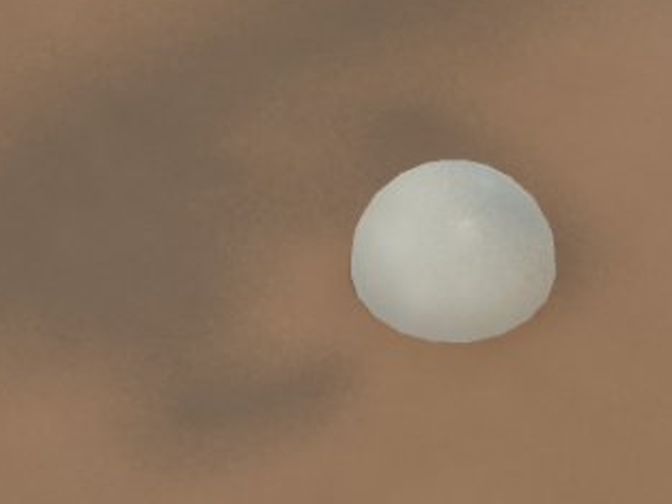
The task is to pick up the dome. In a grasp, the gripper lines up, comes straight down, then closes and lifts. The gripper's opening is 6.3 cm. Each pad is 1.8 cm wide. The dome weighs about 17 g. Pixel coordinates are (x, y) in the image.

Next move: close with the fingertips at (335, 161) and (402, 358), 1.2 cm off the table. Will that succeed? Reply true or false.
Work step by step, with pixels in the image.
Way in: clear.
The fingers overlap it by 0.9 cm from their tips.
They meet a corner or a slope.
That's too steep for friction to hold.
Answer: false
